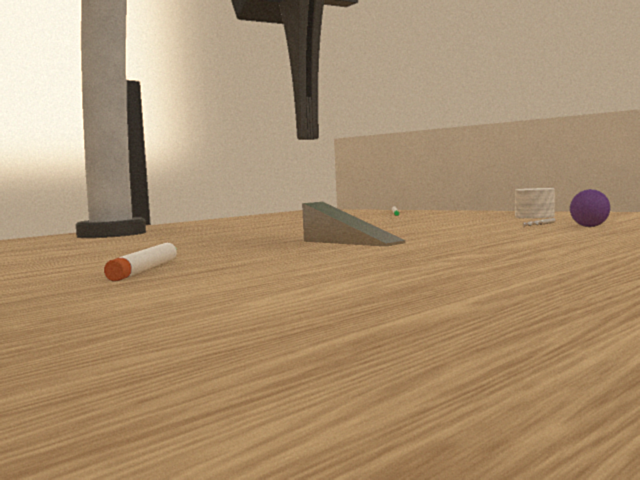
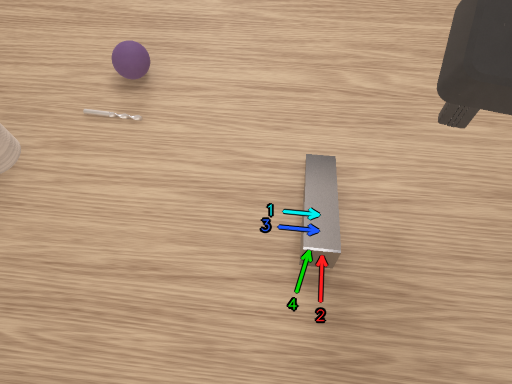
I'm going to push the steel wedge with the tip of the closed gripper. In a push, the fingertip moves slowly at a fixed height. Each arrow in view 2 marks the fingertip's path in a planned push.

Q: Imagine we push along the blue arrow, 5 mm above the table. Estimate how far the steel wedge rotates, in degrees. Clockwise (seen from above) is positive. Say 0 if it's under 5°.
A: -19
